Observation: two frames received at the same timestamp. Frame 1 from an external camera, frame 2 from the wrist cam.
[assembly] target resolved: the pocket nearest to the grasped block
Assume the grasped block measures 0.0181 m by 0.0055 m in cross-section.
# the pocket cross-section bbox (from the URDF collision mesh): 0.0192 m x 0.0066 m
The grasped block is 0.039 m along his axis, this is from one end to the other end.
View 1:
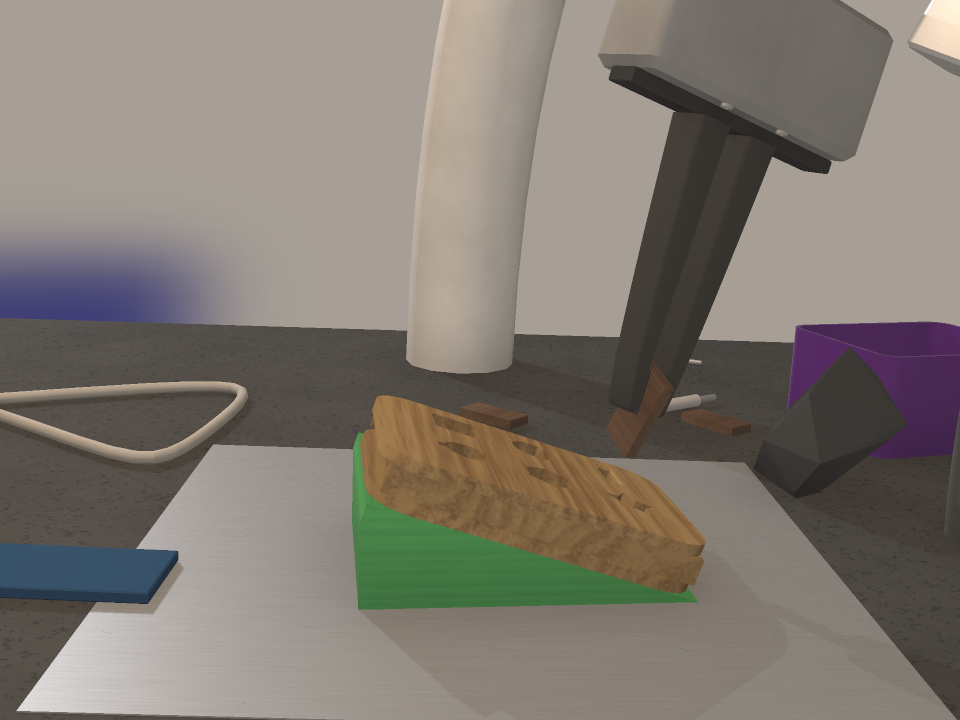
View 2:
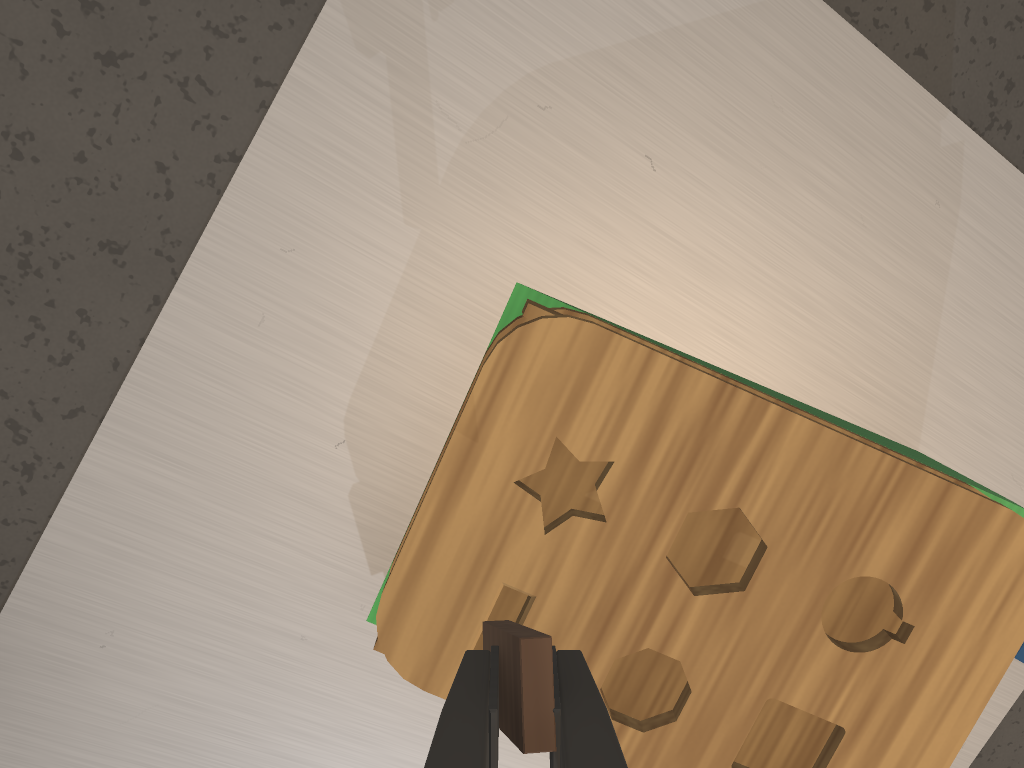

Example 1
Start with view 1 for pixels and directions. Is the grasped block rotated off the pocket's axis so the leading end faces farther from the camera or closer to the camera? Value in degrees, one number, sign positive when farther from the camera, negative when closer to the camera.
23

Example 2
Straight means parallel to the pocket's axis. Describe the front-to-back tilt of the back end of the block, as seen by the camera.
Leaning toward the camera

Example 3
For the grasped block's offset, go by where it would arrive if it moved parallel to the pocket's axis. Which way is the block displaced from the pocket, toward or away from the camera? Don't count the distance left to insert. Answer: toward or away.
away

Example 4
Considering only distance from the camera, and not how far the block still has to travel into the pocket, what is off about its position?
It is too far from the camera

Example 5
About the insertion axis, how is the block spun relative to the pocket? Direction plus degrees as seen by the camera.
CCW 24°

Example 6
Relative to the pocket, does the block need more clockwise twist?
Yes.

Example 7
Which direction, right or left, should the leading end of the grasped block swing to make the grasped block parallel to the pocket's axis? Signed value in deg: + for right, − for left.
7
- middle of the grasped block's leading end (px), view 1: (620, 443)
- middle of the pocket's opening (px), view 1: (608, 474)
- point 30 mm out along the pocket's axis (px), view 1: (633, 411)
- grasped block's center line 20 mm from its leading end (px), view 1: (639, 408)
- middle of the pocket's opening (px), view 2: (499, 630)
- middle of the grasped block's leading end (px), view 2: (496, 666)
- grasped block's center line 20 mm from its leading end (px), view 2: (515, 679)
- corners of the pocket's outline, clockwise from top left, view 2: (503, 586), (531, 598), (495, 672), (468, 661)
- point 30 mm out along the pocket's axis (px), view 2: (497, 701)
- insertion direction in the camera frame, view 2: [0.00, -0.18, 0.98]
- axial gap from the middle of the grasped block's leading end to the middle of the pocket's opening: 15 mm
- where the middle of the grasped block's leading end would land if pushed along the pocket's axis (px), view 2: (497, 634)
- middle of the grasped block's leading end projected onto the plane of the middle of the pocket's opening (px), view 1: (608, 473)

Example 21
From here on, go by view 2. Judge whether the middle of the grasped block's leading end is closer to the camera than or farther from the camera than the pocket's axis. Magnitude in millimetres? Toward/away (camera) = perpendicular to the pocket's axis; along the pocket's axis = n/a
1 mm farther

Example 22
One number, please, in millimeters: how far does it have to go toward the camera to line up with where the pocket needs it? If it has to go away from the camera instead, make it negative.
+1 mm
